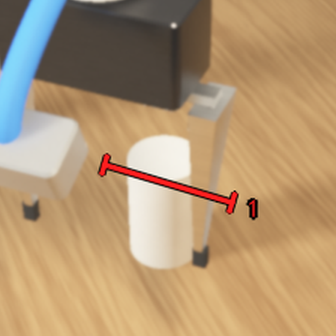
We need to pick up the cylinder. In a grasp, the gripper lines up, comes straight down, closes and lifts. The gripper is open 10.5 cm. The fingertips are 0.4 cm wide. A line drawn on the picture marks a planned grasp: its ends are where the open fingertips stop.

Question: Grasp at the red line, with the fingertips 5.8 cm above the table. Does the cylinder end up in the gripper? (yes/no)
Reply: yes
